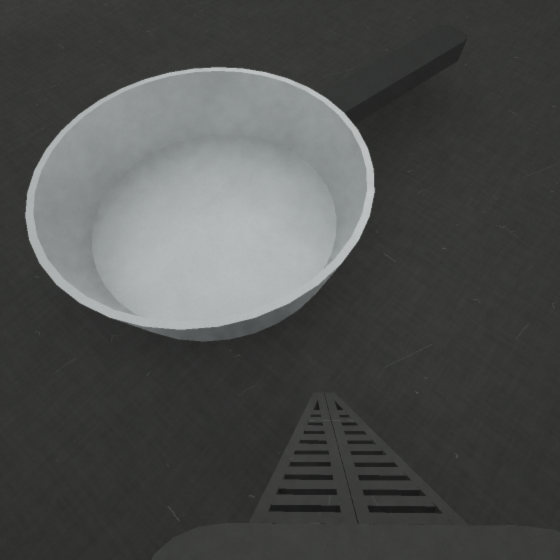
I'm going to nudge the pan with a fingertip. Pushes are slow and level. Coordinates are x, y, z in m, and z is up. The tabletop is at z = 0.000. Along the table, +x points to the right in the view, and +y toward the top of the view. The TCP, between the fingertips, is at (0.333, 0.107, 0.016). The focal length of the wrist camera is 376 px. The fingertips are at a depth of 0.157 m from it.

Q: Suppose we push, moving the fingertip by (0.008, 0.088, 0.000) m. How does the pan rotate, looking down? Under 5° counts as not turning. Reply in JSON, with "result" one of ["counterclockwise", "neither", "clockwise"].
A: {"result": "counterclockwise"}

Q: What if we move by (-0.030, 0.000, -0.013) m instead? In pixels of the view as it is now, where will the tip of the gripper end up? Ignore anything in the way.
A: (253, 406)

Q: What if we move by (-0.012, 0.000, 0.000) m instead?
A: (296, 400)

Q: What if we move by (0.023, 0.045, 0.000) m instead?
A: (365, 301)

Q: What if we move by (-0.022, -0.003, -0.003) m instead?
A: (270, 408)
